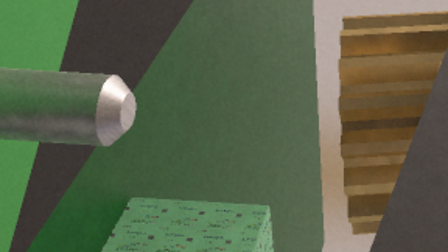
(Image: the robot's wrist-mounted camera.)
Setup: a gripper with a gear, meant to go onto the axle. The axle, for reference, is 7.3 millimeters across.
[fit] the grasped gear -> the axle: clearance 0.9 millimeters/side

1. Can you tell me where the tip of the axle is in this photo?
x=128, y=111

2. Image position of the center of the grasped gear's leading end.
x=350, y=123

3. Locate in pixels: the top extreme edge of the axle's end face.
x=130, y=92

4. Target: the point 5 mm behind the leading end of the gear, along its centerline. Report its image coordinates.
x=398, y=120

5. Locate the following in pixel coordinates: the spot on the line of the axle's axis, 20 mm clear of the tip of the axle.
x=322, y=123

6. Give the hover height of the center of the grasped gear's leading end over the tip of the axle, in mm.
22.9 mm

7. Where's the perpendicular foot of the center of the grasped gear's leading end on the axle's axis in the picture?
x=350, y=125

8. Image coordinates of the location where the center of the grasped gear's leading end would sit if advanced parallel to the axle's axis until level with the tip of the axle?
x=129, y=109

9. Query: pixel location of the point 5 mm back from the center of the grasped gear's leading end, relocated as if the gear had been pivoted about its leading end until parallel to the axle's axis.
x=398, y=126

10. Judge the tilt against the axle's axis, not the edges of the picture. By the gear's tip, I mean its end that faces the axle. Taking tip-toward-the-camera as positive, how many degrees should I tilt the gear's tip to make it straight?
-3 degrees

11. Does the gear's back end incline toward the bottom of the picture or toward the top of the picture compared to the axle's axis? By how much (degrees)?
Up, 7°

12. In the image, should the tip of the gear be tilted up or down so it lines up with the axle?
up
